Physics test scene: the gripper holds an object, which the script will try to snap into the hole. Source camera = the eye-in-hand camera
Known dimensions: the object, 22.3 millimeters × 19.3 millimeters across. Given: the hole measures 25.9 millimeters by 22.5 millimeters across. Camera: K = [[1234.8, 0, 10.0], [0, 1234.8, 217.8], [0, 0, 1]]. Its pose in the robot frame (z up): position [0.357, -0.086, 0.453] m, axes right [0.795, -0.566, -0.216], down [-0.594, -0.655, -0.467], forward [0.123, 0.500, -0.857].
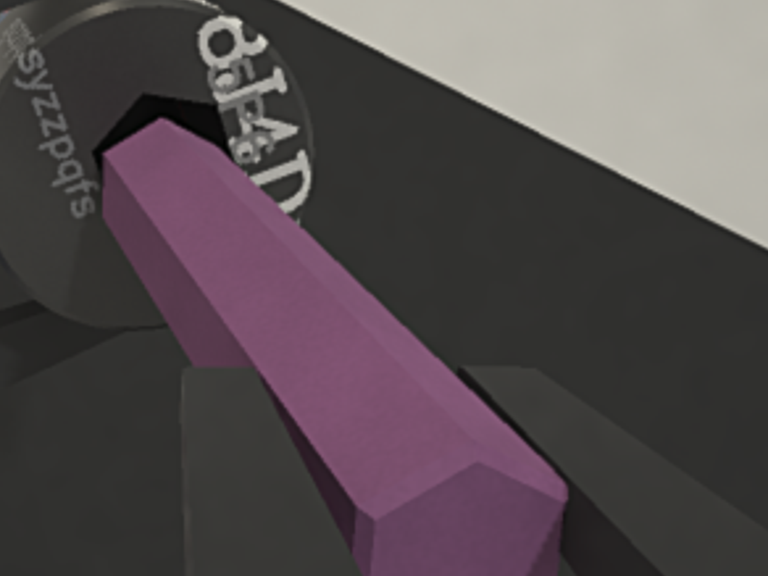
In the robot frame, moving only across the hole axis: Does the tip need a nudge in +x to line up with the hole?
Yes
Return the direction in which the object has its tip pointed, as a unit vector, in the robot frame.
[0.21, 0.76, -0.62]
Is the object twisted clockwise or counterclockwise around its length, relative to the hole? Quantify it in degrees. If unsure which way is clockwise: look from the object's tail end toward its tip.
Clockwise, 19°
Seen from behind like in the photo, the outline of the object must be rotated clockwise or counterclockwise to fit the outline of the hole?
counterclockwise
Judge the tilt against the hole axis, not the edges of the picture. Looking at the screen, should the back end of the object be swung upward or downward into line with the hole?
upward
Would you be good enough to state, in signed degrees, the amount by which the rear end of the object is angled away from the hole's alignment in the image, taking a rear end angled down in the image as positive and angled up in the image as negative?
+2°
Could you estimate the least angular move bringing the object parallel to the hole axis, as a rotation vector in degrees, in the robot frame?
[-2, 0, -1]
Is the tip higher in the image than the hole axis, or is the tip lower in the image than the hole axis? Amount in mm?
Lower, 2.5 mm
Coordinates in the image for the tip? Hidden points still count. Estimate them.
(158, 180)
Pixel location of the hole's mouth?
(165, 163)
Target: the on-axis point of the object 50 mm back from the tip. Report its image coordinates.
(251, 296)
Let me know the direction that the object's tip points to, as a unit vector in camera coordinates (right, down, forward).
[-0.13, -0.33, 0.93]
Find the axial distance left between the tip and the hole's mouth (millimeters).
1.8 mm
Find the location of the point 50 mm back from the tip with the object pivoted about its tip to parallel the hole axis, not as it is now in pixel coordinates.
(240, 287)
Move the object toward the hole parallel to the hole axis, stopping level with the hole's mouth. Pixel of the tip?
(156, 177)
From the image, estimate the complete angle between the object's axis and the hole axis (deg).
2°
